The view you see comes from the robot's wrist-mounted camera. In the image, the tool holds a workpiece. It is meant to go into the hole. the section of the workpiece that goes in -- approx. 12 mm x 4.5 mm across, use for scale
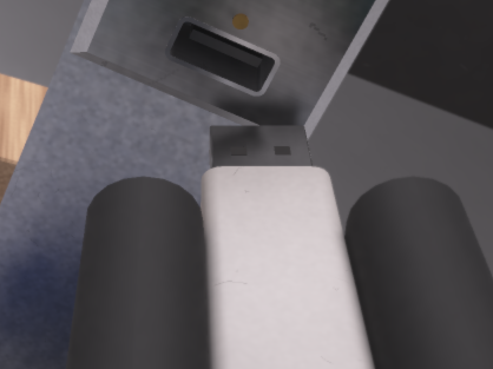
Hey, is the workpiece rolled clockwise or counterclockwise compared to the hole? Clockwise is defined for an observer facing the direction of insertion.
counterclockwise

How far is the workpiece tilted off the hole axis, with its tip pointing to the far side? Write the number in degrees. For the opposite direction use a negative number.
-6

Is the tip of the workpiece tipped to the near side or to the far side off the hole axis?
near side

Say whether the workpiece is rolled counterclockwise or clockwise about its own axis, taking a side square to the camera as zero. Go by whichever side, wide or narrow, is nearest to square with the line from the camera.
clockwise

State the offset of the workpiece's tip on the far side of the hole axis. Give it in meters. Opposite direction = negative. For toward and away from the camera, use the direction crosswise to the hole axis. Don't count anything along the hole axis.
+0.010

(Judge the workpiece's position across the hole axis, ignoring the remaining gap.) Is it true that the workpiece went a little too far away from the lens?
Yes
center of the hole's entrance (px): (222,57)
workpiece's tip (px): (256,139)
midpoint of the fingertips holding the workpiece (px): (272,230)
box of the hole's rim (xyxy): [168, 19, 276, 93]
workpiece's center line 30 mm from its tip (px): (278,312)
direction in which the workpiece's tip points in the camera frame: [0.00, -0.53, 0.85]
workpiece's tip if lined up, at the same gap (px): (221,67)
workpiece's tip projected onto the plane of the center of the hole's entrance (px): (256,127)
